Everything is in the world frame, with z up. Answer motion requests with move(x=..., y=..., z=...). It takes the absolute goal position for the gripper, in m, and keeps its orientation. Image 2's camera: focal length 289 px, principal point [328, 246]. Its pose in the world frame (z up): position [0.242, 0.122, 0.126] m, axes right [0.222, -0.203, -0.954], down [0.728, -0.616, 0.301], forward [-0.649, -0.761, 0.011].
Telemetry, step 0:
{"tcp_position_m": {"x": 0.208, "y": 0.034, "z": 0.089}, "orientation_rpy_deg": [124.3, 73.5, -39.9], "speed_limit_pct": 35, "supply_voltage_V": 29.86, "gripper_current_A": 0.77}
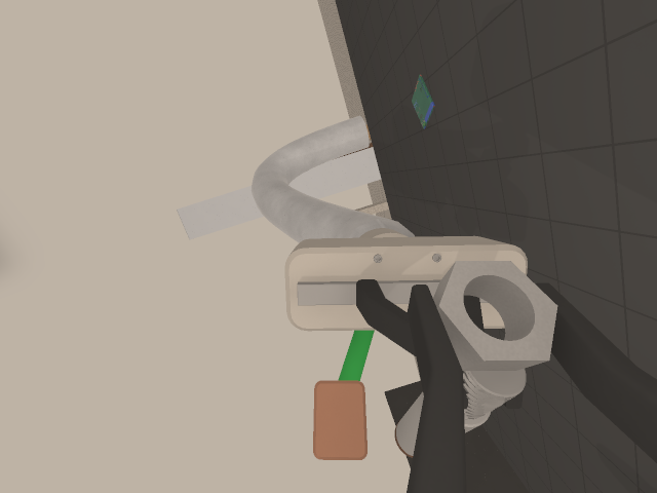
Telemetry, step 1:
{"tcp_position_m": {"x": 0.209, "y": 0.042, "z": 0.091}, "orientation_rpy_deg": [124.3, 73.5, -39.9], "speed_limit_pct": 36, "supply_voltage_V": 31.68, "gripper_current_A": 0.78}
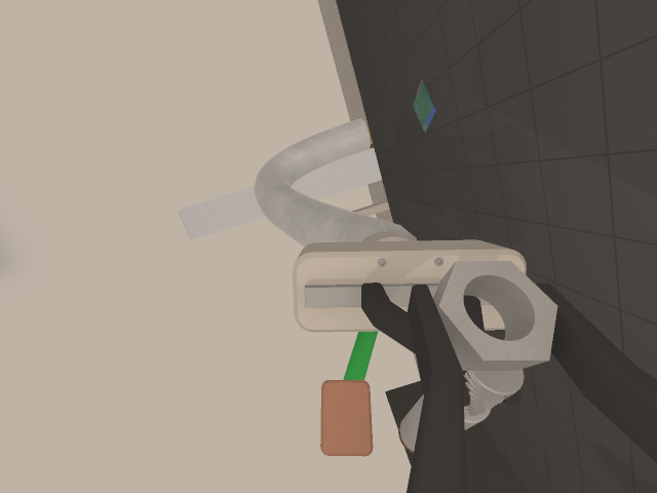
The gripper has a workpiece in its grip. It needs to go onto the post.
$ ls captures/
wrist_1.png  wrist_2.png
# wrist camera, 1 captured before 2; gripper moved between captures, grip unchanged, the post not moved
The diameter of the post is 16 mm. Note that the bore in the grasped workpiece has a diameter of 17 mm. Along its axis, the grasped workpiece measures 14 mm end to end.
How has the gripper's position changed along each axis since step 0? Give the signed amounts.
{"x": 0.001, "y": 0.008, "z": 0.002}
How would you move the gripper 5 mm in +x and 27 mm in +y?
move(x=0.214, y=0.069, z=0.091)
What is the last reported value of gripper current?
0.78 A
